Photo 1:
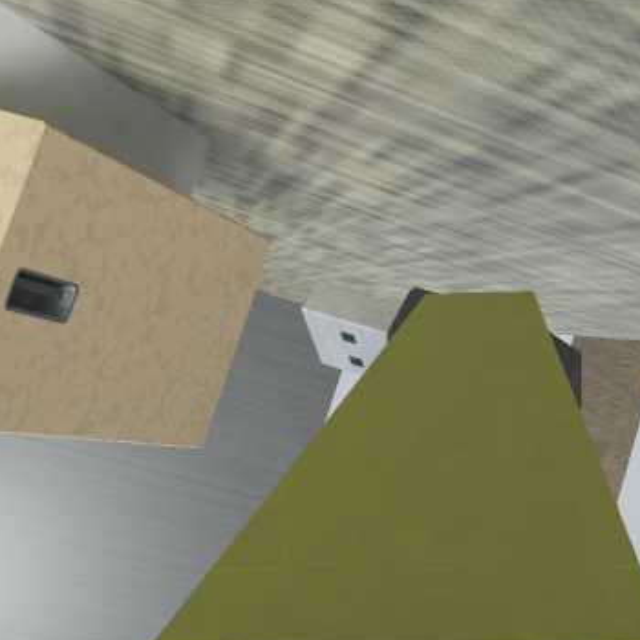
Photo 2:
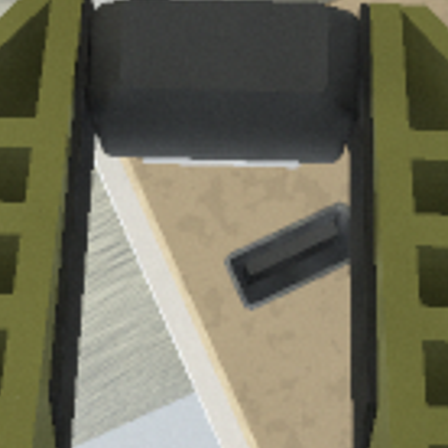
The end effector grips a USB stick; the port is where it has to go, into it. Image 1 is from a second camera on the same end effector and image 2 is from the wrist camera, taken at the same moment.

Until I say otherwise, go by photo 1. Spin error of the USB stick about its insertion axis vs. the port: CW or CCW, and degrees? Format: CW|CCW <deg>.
CW 27
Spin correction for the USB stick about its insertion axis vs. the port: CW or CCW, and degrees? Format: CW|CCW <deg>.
CCW 27
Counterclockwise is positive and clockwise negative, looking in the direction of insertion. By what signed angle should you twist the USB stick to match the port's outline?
+27°
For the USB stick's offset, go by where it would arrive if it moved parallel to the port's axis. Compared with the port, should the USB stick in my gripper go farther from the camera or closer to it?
It should go farther from the camera.
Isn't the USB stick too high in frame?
Yes
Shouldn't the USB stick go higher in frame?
No
